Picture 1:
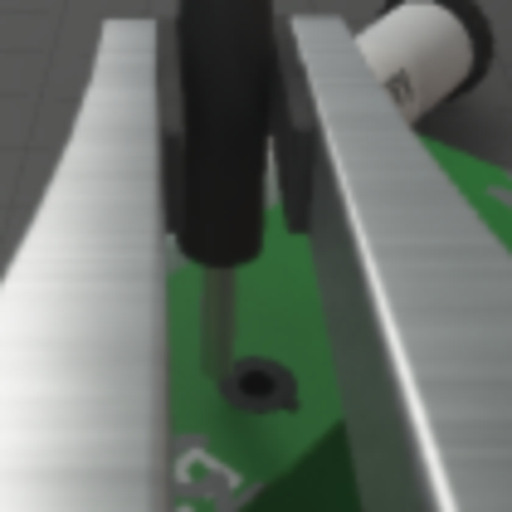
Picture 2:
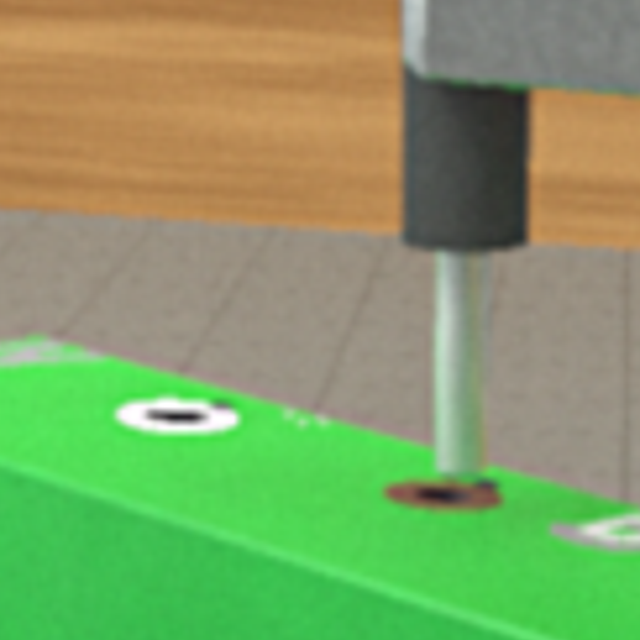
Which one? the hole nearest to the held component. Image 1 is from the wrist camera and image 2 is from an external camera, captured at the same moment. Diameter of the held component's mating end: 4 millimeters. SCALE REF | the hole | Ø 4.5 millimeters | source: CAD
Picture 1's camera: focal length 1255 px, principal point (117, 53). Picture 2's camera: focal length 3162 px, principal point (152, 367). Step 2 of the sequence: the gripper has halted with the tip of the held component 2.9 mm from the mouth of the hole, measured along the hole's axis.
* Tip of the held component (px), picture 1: (217, 372)
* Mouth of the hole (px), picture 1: (257, 384)
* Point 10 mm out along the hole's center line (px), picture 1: (260, 318)
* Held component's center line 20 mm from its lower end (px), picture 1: (220, 227)
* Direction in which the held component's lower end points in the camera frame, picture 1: [0.02, 0.90, 0.43]
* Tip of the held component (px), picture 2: (461, 475)
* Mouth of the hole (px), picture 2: (443, 495)
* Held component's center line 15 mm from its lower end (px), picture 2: (464, 281)
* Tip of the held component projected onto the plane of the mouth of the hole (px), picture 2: (458, 513)
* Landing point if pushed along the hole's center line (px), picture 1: (216, 391)
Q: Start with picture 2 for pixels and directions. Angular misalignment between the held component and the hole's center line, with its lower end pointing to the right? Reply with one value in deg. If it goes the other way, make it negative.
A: +3
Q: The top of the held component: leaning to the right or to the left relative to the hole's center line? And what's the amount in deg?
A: 3° left
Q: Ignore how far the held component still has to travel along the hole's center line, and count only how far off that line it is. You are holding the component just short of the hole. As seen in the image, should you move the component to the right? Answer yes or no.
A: No
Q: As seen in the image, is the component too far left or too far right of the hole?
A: Too far right
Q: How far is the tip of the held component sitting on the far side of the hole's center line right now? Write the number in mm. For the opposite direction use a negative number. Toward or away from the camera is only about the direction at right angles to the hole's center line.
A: -4.8
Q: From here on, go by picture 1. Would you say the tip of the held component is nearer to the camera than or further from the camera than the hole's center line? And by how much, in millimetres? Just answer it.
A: 1.6 mm nearer
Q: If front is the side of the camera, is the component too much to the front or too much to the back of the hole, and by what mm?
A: Too much to the front, 1.6 mm.
